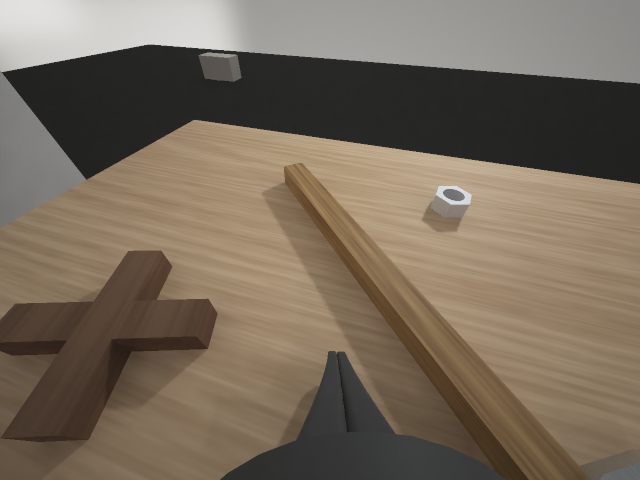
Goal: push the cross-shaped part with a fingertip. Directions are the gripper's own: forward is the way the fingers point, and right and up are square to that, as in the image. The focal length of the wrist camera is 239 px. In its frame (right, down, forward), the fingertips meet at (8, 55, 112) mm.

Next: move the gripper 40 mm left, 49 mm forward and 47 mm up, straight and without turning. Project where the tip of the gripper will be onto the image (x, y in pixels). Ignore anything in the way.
(274, 244)

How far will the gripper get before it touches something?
All the way
